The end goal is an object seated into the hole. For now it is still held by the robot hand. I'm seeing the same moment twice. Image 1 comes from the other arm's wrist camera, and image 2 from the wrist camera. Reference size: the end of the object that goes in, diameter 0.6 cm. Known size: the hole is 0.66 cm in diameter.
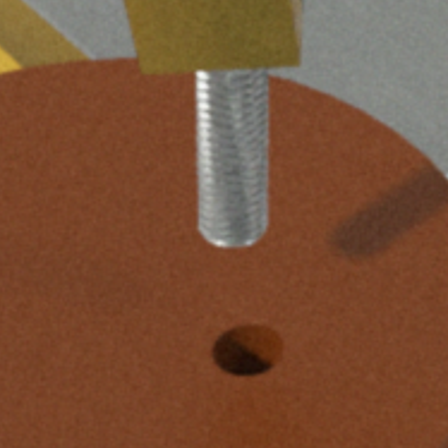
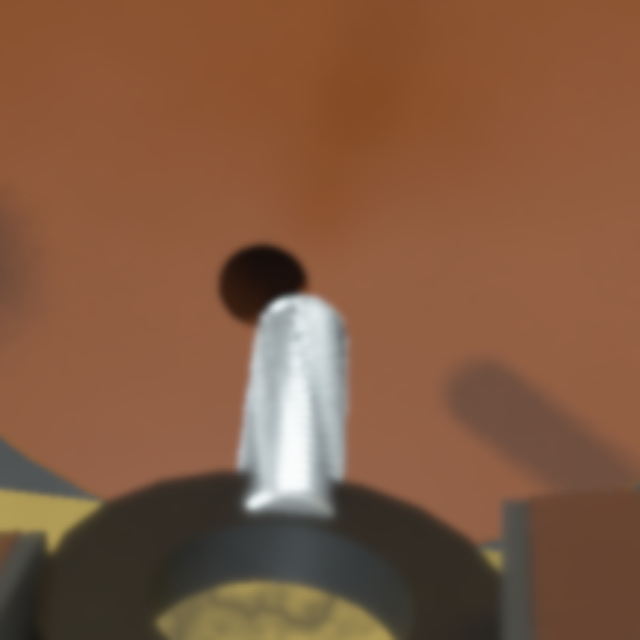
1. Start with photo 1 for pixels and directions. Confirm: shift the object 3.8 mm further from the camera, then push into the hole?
No. That move goes the wrong way. Swing the object's back end 4° to the left, pivoting on its leading end. Move the object 3.8 mm nearer to the camera. Then guide it straight in.
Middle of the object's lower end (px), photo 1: [233, 227]
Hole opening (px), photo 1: [248, 350]
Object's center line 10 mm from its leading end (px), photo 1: [232, 135]
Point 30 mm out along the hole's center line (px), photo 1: [222, 80]
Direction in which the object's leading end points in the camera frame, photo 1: [-0.07, 0.78, 0.62]
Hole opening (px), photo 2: [263, 286]
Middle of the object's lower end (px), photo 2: [302, 335]
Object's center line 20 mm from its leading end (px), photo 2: [289, 501]
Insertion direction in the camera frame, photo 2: [-0.04, -0.31, 0.95]
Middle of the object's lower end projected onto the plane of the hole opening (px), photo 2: [314, 272]
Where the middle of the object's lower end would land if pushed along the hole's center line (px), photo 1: [242, 321]
